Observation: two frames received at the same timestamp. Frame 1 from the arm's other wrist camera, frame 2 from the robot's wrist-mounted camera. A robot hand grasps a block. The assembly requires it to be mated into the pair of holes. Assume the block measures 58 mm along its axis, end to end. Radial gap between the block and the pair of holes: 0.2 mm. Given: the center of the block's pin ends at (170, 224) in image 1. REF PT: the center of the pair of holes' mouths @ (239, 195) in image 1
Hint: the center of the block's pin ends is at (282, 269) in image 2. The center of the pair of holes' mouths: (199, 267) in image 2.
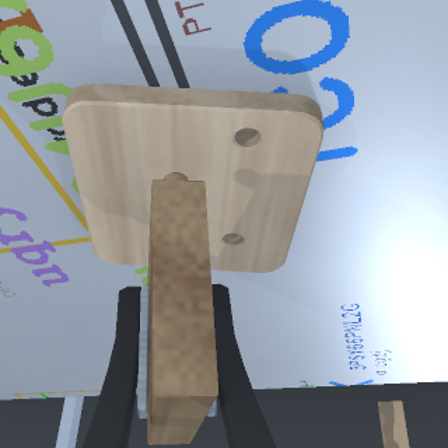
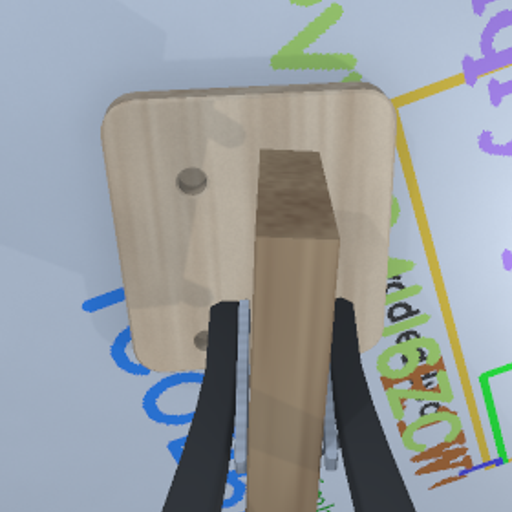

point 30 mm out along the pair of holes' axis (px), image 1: (238, 280)
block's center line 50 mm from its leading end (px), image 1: (175, 391)
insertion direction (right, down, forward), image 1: [0.07, -0.83, 0.55]
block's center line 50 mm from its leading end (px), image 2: (286, 384)
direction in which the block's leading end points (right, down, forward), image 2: [-0.03, -0.40, 0.92]
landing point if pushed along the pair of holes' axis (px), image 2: (277, 250)
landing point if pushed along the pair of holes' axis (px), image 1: (173, 199)
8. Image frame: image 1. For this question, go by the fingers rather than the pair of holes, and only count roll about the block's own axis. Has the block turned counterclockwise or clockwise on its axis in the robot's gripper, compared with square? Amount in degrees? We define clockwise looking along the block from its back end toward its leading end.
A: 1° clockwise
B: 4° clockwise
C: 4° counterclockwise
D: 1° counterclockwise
B
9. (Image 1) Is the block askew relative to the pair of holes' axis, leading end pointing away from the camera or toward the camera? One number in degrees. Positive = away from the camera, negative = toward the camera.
-6
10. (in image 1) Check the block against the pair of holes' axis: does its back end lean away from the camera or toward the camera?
away
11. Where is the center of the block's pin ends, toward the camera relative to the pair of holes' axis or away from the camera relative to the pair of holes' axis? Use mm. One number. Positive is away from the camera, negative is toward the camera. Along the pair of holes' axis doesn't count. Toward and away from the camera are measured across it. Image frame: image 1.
+3.4
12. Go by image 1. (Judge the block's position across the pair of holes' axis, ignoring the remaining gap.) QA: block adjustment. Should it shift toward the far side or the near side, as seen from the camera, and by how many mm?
Near side, 3.4 mm
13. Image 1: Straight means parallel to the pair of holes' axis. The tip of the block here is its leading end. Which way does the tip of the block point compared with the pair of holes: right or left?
Left
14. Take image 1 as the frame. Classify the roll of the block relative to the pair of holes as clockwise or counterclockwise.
clockwise
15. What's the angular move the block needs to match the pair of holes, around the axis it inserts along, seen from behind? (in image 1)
4 degrees counterclockwise
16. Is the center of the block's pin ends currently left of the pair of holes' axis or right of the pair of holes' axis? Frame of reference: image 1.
left
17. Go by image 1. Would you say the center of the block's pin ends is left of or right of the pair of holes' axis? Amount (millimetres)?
left, 20.2 mm
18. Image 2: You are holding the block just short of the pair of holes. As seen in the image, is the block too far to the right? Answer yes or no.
Yes
